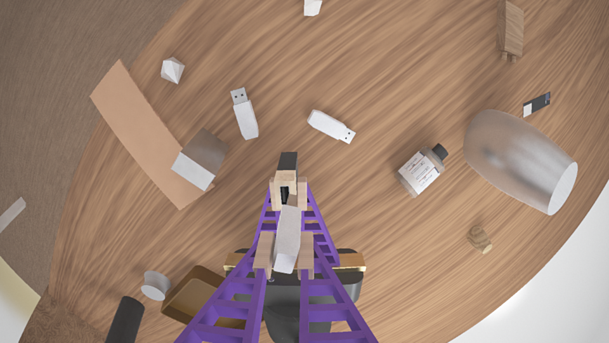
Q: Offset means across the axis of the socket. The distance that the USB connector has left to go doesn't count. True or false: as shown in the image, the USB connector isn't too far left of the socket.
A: True
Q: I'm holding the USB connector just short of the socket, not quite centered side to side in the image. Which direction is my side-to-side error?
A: Rightward.
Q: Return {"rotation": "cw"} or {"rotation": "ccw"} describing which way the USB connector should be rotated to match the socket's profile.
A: {"rotation": "ccw"}
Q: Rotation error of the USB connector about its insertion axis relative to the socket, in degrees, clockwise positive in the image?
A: +15
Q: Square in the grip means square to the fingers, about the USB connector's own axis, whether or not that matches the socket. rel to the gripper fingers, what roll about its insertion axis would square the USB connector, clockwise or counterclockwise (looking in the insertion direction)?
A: counterclockwise
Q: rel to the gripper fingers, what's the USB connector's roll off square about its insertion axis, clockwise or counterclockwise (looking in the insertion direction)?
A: clockwise
